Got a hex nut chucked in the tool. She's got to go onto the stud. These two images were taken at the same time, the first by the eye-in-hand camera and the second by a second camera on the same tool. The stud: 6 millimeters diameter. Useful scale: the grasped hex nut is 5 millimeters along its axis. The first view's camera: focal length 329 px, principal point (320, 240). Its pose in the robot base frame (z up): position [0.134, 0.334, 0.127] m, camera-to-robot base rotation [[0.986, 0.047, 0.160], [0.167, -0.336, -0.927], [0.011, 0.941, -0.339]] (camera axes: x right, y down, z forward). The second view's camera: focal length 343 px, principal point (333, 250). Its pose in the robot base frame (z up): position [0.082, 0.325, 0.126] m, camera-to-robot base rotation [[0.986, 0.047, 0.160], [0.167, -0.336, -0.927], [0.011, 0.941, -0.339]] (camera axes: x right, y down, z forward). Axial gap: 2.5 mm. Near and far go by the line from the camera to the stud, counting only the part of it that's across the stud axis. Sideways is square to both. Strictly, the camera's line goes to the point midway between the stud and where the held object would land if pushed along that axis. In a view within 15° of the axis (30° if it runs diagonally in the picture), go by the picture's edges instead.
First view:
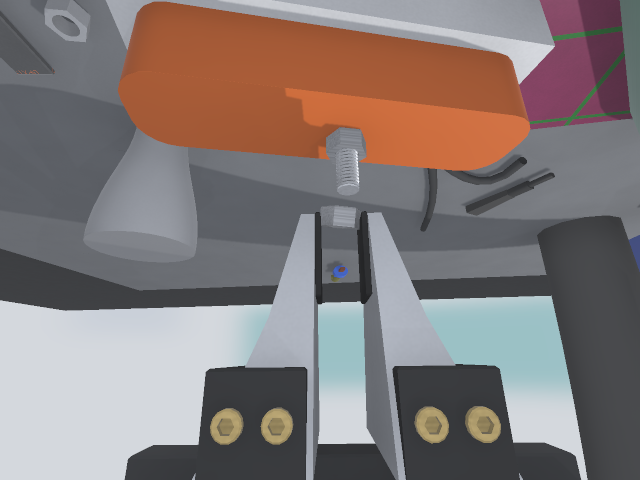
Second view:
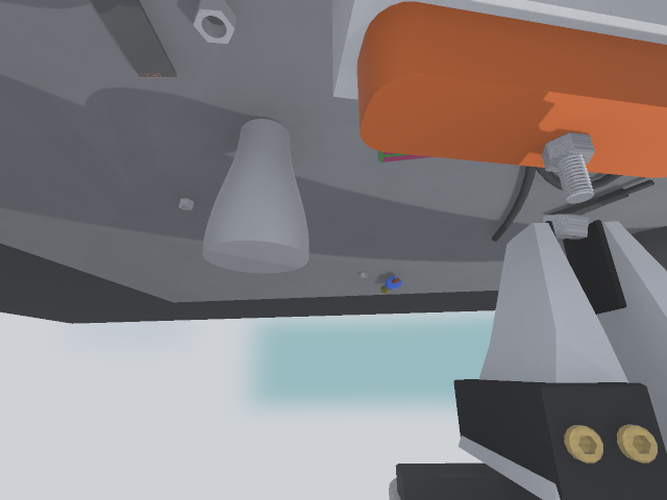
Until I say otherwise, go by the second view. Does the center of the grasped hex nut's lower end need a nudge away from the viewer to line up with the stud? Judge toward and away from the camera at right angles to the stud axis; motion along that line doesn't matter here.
No

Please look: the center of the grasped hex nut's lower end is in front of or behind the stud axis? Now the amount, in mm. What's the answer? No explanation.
3.2 mm behind

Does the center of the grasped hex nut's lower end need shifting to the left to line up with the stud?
No

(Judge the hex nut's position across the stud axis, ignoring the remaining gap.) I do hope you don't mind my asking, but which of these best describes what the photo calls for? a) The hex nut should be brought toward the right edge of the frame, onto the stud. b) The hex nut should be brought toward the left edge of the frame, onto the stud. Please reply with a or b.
a

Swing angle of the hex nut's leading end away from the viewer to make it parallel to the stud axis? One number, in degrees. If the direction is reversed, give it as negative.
11

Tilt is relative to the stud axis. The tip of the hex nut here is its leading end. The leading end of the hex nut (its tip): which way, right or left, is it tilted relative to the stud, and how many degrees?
Right, 16°

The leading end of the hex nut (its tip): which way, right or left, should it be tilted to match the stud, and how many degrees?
Left, 16°

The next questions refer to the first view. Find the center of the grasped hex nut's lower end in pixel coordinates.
(341, 208)

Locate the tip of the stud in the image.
(348, 190)

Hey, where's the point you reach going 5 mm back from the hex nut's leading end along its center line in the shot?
(339, 226)

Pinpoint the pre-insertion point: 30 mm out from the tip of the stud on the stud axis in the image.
(353, 309)

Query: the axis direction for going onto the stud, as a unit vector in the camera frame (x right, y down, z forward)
[-0.01, -0.94, 0.34]

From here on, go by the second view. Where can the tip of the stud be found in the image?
(579, 198)

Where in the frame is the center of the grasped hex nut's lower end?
(562, 216)

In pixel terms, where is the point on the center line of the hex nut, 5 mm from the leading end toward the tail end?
(561, 236)

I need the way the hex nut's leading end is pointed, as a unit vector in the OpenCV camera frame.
[0.09, -1.00, 0.02]

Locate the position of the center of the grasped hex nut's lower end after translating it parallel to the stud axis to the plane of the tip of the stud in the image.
(560, 208)

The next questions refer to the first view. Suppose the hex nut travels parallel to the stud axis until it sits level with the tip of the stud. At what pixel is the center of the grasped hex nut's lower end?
(341, 199)
